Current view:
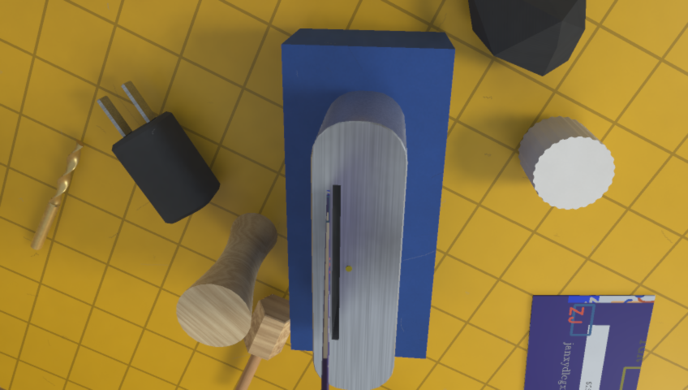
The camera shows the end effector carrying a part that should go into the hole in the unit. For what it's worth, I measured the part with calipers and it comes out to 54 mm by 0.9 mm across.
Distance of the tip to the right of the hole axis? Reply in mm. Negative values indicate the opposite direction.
-2.1
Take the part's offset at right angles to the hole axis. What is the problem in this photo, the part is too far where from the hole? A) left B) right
A
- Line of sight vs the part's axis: 29.7°
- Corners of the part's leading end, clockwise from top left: [326, 194], [329, 194], [329, 340], [326, 340]
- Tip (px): [328, 271]
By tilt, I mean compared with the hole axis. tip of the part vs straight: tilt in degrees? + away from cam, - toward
+3.4°
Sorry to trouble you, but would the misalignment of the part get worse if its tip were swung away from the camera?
Yes
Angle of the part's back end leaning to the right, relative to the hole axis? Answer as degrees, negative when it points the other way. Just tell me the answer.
5.3
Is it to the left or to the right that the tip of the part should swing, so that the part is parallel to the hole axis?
Right
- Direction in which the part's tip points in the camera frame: [-0.02, -0.37, 0.93]
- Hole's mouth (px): [335, 267]
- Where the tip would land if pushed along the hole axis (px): [328, 269]
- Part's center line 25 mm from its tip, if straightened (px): [317, 321]
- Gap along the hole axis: 1.3 mm
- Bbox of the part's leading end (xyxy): [326, 194, 329, 340]
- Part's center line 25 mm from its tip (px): [327, 318]
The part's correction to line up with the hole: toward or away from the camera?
Toward
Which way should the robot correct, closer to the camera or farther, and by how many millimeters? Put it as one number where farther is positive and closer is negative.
-1.2 mm
